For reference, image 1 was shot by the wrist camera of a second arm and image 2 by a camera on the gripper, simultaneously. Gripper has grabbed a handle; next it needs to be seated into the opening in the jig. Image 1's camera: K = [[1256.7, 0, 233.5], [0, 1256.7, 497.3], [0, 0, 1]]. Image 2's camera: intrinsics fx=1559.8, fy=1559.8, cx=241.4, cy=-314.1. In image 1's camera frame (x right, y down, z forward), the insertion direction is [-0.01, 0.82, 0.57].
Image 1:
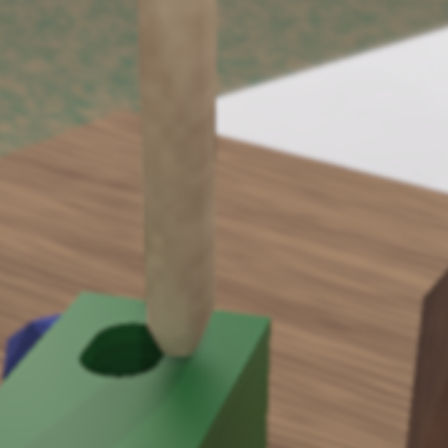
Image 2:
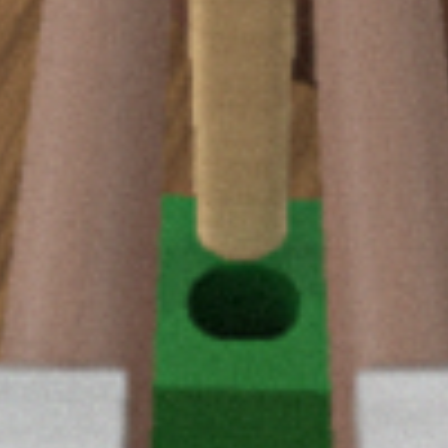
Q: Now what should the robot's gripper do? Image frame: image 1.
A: Shift the handle 6.9 mm left and 1.9 mm away from the camera. Then slide it straight in.
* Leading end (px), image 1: (181, 342)
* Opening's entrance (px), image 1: (126, 349)
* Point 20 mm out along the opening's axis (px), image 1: (120, 196)
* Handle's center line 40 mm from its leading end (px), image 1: (177, 6)
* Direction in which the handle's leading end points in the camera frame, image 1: [-0.01, 0.82, 0.57]
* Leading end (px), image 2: (241, 244)
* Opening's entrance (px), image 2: (243, 302)
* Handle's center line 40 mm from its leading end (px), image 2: (241, 56)
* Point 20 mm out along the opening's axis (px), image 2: (243, 216)
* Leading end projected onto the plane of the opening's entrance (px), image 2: (241, 251)
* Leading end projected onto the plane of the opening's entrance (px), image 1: (181, 355)
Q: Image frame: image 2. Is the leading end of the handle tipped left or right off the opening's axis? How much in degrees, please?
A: 0 deg
